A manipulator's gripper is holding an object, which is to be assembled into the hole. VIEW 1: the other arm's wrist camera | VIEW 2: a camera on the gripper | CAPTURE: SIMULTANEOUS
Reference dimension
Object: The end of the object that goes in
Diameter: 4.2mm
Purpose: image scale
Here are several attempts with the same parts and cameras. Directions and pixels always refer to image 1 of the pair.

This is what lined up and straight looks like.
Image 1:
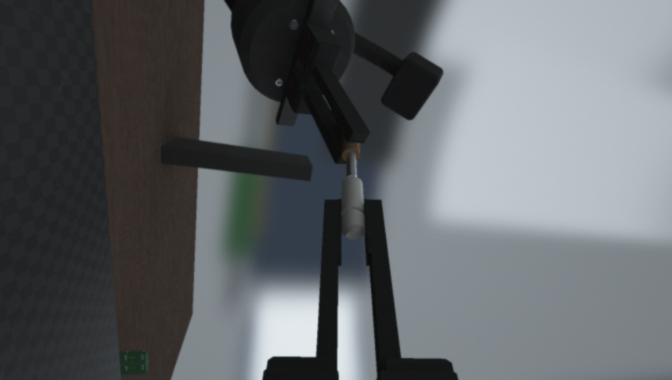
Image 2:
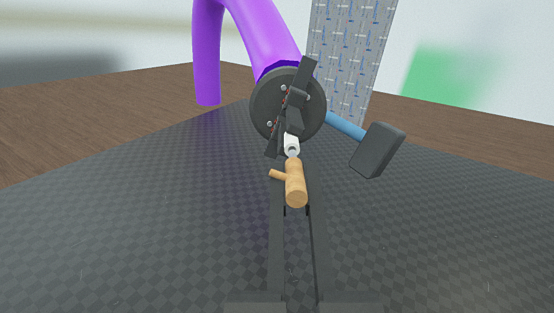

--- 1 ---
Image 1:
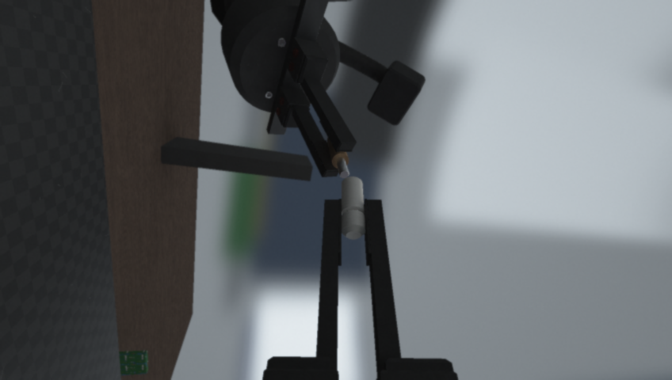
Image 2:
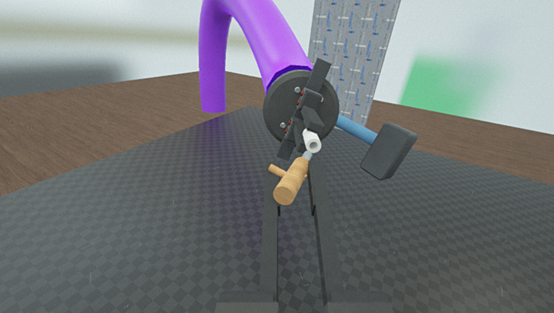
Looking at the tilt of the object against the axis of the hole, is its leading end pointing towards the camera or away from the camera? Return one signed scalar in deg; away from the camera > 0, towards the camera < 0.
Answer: -17
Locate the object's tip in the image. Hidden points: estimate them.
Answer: (344, 174)
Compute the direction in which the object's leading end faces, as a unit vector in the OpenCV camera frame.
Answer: [0.11, 0.51, -0.85]

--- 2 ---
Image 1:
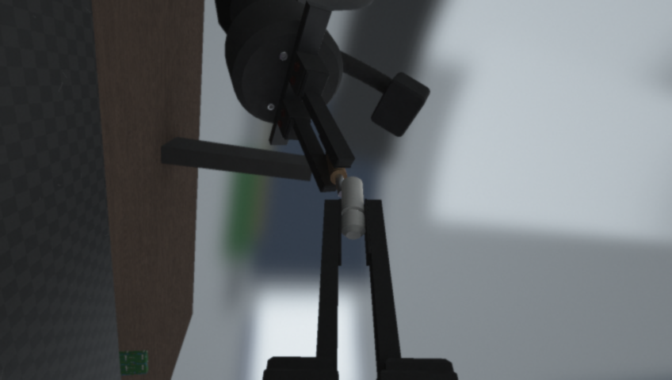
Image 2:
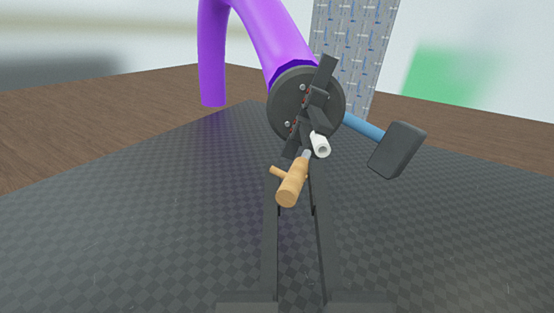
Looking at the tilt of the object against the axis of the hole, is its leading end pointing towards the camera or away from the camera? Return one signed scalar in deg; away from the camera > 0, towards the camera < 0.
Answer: -15
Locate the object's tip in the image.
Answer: (342, 194)
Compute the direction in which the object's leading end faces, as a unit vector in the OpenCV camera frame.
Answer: [0.11, 0.54, -0.83]

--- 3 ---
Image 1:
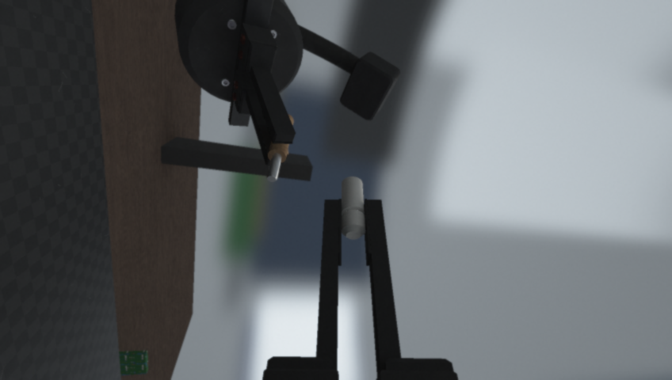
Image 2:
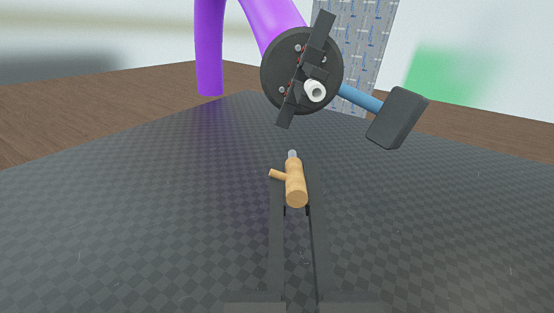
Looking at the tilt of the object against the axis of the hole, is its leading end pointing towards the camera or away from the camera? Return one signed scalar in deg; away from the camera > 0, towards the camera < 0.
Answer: 0
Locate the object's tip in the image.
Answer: (271, 179)
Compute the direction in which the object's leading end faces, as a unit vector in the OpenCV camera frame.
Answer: [-0.02, 0.75, -0.66]

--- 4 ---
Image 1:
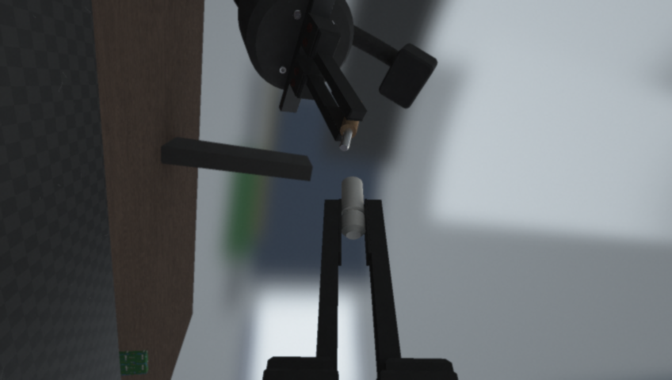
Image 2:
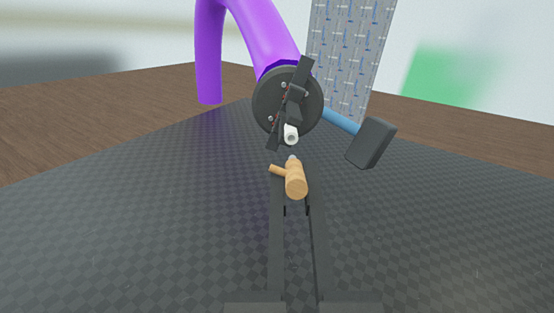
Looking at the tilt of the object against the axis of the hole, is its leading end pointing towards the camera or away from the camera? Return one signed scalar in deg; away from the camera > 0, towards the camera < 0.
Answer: -4
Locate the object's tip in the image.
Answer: (343, 147)
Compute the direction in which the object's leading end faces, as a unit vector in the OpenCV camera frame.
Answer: [-0.18, 0.69, -0.70]
